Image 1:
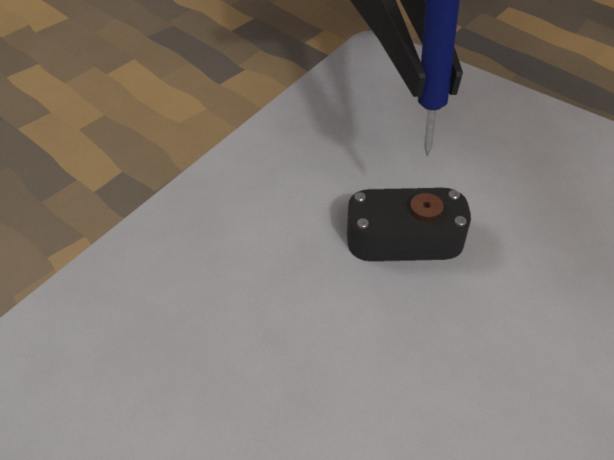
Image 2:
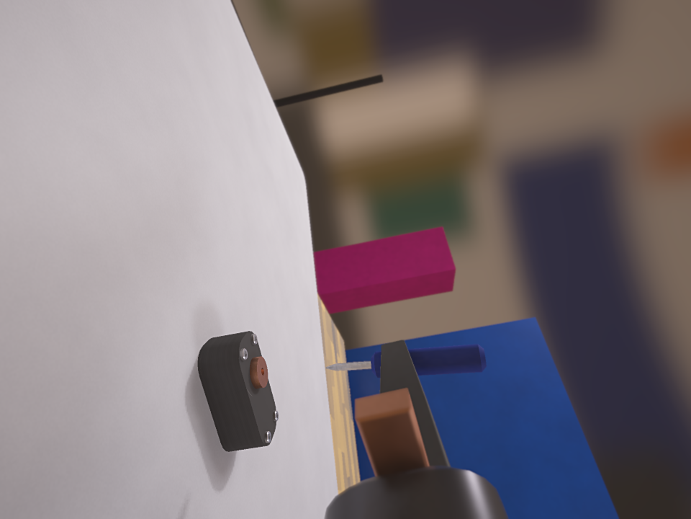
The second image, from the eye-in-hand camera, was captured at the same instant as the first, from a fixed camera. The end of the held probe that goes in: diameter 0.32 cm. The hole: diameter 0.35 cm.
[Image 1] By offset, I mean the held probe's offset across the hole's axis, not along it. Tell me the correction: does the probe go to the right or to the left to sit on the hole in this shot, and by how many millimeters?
To the right, 3.4 millimeters
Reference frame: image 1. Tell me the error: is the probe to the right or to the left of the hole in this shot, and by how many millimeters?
To the left, 3.4 millimeters
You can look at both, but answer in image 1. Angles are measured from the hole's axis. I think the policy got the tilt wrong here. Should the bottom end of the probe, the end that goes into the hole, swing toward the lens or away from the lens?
away
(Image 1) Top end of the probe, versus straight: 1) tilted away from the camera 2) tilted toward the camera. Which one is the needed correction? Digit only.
2
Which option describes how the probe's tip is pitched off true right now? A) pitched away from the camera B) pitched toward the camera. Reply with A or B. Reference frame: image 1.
B
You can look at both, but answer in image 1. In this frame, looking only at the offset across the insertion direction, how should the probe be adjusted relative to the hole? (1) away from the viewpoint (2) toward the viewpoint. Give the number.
1
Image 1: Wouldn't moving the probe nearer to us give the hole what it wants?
No
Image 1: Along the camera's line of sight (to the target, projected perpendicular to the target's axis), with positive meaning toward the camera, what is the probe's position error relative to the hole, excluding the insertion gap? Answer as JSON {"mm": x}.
{"mm": 1.5}
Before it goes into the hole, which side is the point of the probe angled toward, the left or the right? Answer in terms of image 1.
It's angled toward the right.
